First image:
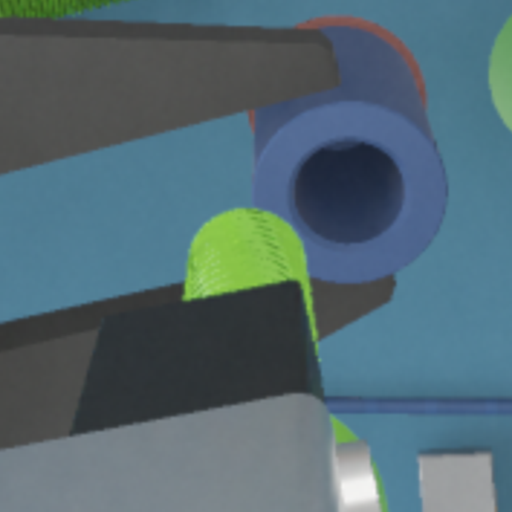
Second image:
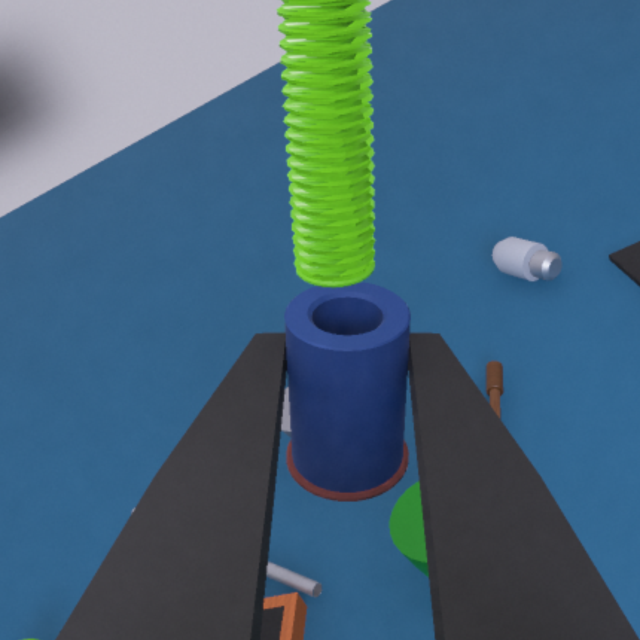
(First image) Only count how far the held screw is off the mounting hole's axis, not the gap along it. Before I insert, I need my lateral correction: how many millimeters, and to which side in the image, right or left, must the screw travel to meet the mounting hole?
14.7 mm, right
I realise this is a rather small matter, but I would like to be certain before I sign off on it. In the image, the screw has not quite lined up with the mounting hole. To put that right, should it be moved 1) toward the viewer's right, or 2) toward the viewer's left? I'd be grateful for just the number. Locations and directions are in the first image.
1
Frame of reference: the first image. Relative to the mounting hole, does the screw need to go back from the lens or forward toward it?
Forward toward the lens, 0.8 mm.
